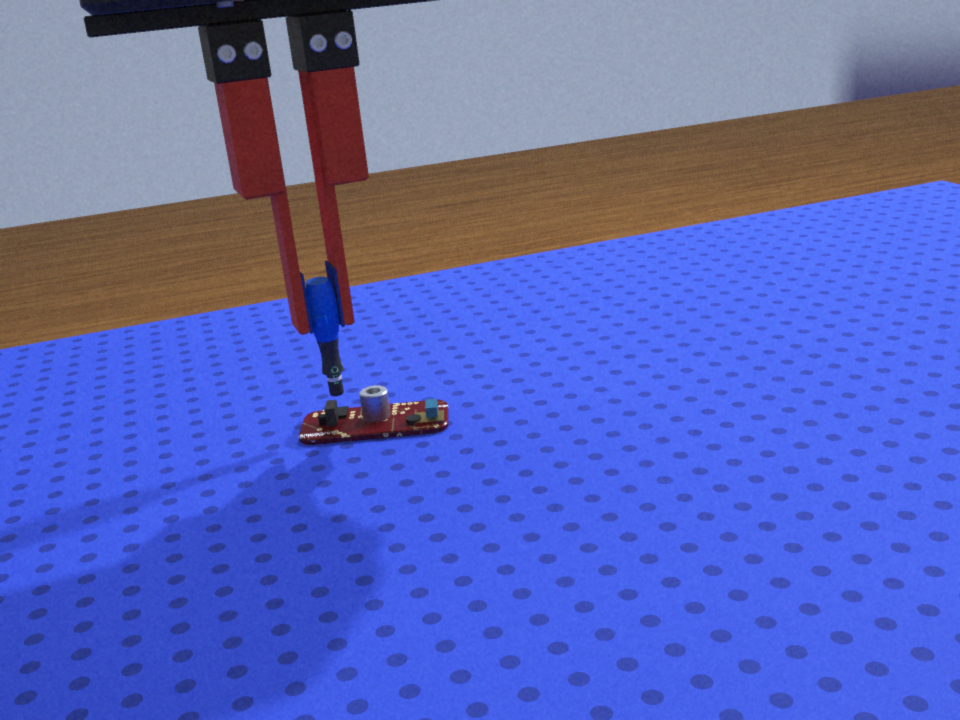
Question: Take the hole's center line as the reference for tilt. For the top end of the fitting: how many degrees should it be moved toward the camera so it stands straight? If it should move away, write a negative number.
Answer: -5°

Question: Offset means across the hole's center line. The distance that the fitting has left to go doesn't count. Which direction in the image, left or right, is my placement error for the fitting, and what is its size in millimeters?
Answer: Left, 13.0 mm

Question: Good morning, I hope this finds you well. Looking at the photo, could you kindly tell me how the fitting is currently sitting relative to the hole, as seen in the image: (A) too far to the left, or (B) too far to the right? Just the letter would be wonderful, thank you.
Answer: A

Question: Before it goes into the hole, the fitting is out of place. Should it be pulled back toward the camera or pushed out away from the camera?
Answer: Pushed out

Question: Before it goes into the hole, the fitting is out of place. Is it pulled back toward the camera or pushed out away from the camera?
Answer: Pulled back

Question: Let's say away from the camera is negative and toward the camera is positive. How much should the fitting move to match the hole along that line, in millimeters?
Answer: -2.4 mm
